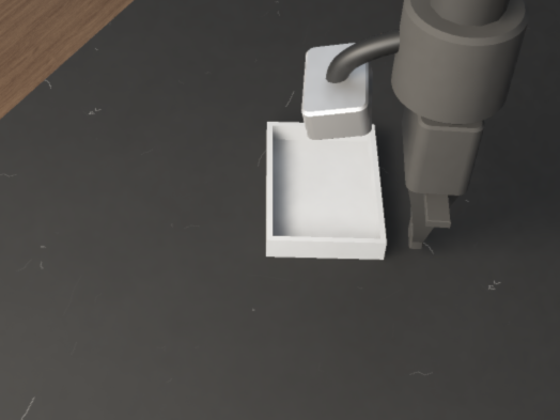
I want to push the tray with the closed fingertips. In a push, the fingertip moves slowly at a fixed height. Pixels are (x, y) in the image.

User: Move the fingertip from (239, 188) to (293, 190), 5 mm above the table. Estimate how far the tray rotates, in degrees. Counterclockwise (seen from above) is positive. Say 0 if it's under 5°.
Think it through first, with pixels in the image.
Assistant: In the image, it goes mostly right.
The center of mass is at (322, 190).
The push's line passes through the center of mass.
Pushing right, through the center of mass, slides it with almost no turn.
Answer: 0
